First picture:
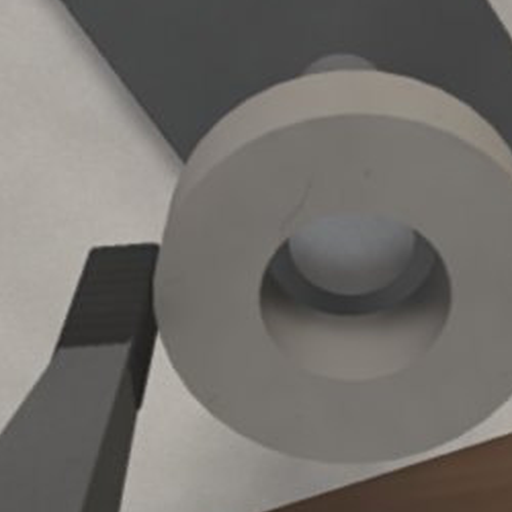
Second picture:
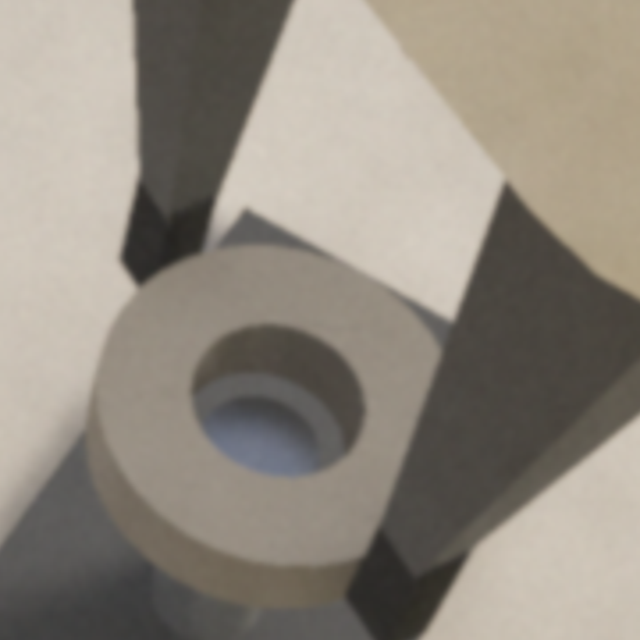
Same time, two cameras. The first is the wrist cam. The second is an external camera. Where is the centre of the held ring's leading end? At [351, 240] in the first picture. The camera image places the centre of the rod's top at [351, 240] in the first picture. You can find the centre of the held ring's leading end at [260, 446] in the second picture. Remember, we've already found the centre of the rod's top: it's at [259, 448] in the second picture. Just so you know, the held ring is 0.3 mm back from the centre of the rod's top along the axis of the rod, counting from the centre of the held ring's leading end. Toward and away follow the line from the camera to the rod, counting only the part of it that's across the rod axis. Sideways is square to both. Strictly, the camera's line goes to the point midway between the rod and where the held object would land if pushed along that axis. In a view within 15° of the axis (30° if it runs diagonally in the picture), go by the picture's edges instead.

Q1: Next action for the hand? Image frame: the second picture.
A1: It's lined up and straight, so slide it straight on.
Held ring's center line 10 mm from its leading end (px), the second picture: [274, 409]
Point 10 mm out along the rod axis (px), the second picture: [273, 410]
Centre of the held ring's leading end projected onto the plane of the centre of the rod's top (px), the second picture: [260, 447]
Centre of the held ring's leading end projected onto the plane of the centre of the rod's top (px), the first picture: [350, 239]
